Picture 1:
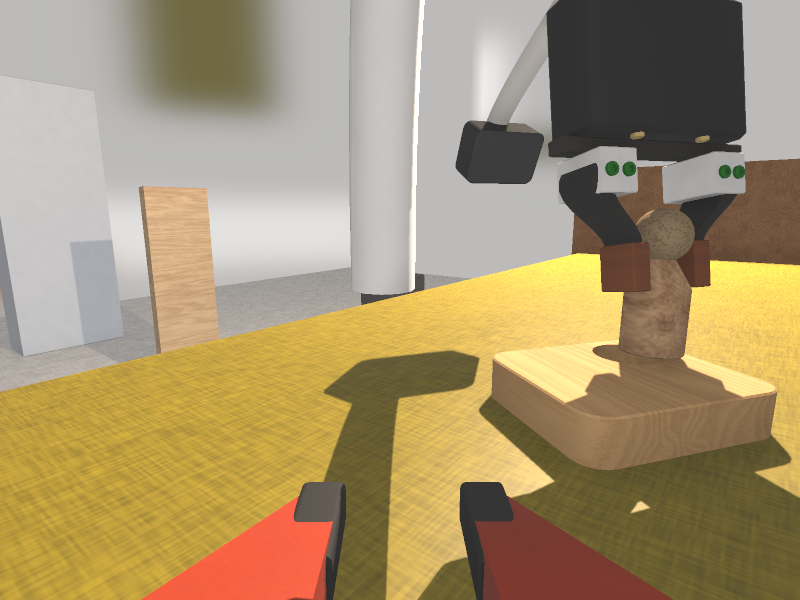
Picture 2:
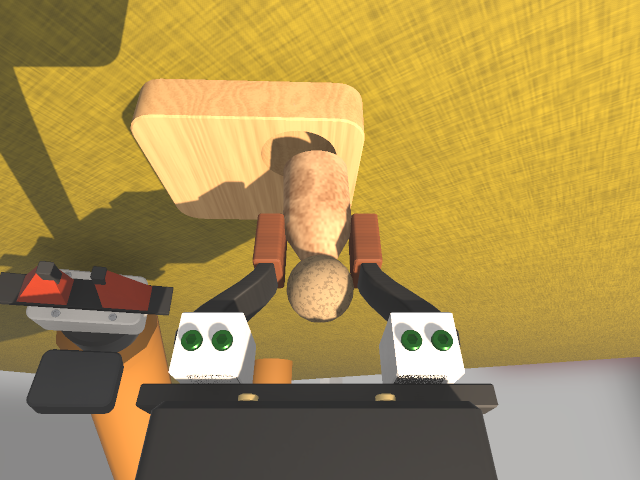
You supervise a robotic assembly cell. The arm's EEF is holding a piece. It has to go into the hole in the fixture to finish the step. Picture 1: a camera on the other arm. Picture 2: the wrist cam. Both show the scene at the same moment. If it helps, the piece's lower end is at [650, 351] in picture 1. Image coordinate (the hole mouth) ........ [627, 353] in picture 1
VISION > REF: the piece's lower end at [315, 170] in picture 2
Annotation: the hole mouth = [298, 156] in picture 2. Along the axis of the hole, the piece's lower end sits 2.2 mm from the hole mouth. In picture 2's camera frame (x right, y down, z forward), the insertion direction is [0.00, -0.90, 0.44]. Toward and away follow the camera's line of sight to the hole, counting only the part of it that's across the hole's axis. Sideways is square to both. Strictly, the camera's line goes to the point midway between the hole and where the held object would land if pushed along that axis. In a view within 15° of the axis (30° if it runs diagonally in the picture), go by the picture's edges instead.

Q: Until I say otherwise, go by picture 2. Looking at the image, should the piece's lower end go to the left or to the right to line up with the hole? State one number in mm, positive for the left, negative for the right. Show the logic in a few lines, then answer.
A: Leading end at [315, 170], hole at [298, 156]
Gap along the axis ≈ 2.2 mm
Pushed straight in, it lands at [315, 166]
Its miss has a component of 16.6 px to the right
Scale that way ≈ 2.55 px/mm
Offset = 16.6 / 2.55 = 6.5 mm
Answer: 6.5

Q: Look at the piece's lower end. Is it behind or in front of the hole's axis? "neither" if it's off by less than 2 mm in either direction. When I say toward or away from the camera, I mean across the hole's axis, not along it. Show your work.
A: Picture 2: leading end at [315, 170], hole at [298, 156]
Picture 1: leading end at [650, 351], hole at [627, 353]
Let g be the gap along the axis, d the offset away from picture 2's camera, and s the offset to the right in picture 2
s ≈ 6.5 mm
In picture 2 it looks 5.1 mm out along the axis: 0.79 g + 0.62 d - 0.02 s = 5.1
In picture 1 it looks 2.2 mm out along the axis: 0.96 g - 0.2 d + 0.19 s = 2.2
Solving: g = 2.2 mm, d = 5.7 mm
Answer: Behind

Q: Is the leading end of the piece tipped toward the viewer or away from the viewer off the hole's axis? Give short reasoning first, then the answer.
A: If it were straight, the piece would be seen about 54° from end-on
It's seen about 52° from end-on
Its tail end leans 54 - 52 = 2° toward the viewer, so its leading end points away from the viewer
Answer: Away

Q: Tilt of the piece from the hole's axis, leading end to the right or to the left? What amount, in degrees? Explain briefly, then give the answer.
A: Leading end at [315, 170]
50 mm back along its center line: [320, 289]
If it were straight, that would be at [314, 291]
The difference has a component of 5.7 px to the right
At about 2.96 px/mm, that's 5.7 / 2.96 = 1.9 mm
Its tail end leans asin(1.9 / 50) = 2° that way, so its leading end points to the left
Answer: Left, 2°
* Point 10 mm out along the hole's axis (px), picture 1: [629, 331]
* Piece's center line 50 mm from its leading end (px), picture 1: [662, 234]
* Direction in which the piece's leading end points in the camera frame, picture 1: [-0.02, 0.99, 0.15]
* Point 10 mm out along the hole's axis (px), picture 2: [298, 178]
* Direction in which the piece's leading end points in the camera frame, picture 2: [-0.04, -0.89, 0.46]
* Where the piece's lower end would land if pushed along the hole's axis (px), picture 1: [649, 356]
